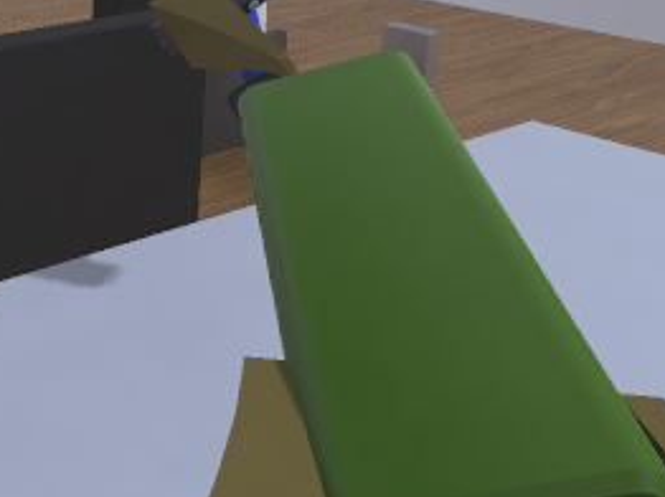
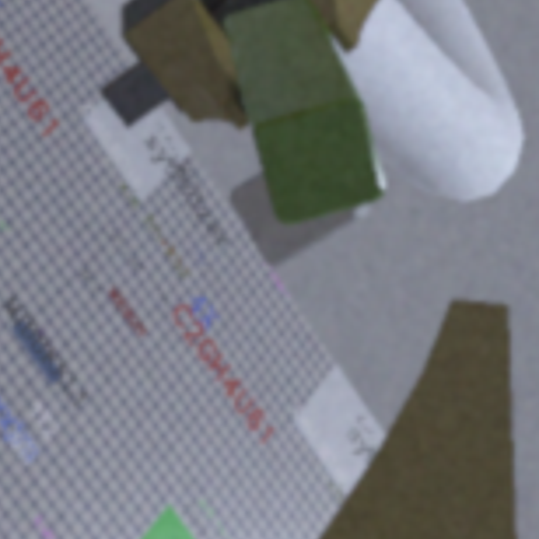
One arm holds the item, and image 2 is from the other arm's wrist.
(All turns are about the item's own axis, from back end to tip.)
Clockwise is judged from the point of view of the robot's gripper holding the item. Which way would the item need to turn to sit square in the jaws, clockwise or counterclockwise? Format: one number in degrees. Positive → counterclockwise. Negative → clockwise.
-21
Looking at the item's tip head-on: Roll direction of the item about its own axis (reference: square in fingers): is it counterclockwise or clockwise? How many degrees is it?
Clockwise, 21°
